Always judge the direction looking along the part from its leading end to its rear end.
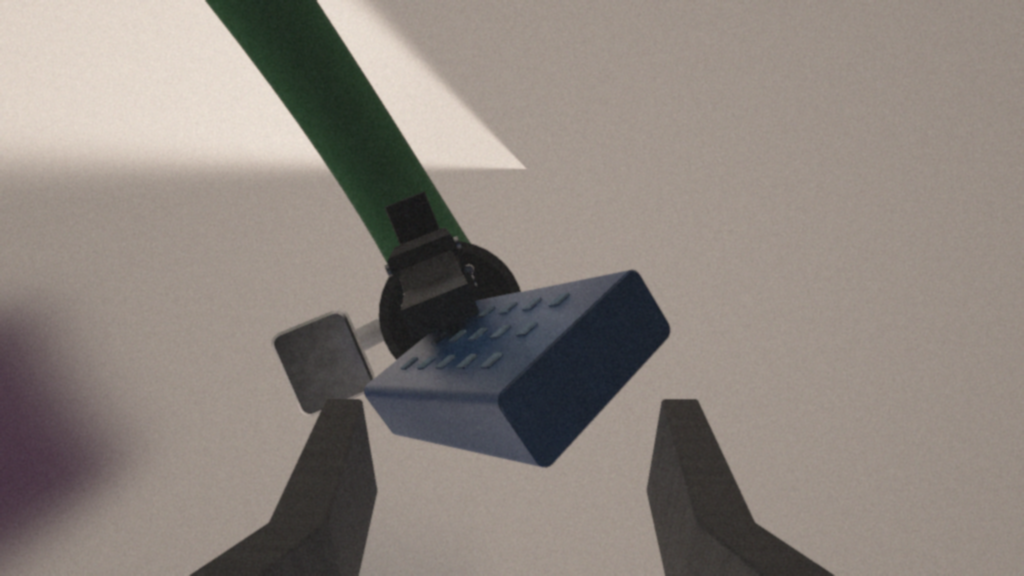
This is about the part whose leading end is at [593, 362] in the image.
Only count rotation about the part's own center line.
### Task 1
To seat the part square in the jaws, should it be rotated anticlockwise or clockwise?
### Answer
clockwise
